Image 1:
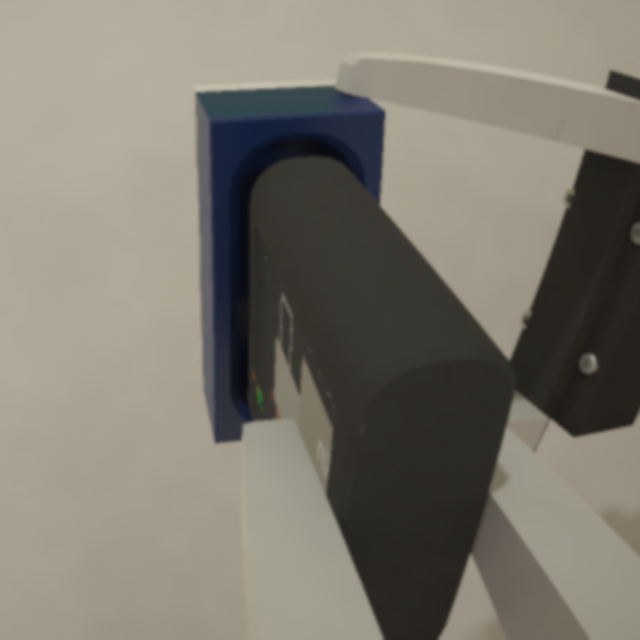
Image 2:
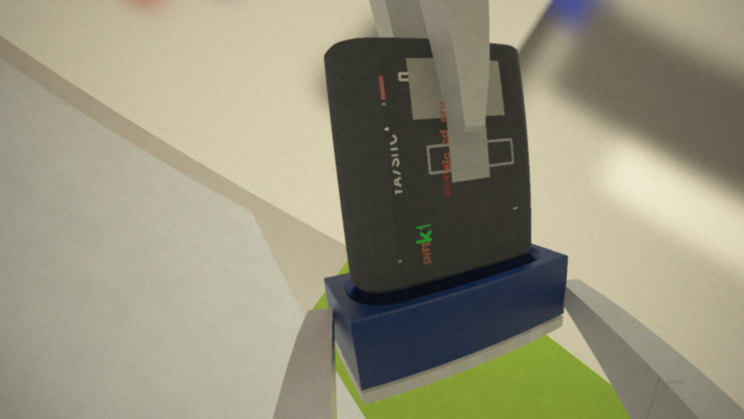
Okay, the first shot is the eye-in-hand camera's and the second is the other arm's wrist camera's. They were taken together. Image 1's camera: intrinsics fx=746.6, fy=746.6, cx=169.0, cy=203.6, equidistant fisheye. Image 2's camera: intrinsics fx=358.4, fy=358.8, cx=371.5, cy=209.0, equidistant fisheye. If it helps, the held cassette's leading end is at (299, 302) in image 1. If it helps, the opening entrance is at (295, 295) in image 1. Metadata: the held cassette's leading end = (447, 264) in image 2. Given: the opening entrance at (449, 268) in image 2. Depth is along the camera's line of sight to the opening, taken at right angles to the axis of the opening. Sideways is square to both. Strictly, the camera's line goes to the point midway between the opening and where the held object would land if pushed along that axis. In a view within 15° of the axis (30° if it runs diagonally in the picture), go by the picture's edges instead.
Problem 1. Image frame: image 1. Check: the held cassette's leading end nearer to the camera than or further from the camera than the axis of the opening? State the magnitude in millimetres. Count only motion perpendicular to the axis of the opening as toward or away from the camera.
1 mm further

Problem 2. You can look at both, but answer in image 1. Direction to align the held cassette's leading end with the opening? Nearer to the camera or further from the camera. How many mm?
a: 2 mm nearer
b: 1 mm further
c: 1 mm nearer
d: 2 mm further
c

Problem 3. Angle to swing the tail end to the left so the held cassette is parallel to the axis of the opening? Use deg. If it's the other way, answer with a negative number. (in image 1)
0

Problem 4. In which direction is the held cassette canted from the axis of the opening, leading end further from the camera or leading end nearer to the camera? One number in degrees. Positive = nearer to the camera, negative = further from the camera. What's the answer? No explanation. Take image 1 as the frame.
-1
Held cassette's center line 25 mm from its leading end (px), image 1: (339, 388)
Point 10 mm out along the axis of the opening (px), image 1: (310, 325)
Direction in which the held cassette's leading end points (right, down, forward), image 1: [-0.07, -0.37, 0.93]
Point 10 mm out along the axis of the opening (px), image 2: (447, 232)
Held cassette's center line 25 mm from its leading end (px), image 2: (441, 169)
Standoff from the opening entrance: 1 mm
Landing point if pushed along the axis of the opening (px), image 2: (448, 269)
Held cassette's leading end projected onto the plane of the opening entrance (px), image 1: (297, 298)

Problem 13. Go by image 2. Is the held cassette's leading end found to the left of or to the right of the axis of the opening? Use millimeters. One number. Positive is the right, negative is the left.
0
